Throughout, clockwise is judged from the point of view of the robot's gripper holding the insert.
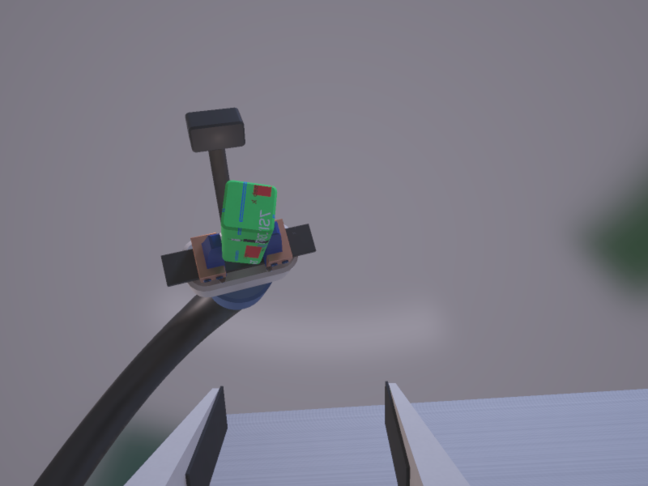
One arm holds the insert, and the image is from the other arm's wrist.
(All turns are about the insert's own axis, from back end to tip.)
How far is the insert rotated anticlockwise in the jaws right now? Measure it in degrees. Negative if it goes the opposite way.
20
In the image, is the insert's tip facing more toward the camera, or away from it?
toward
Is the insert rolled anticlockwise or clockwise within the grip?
anticlockwise
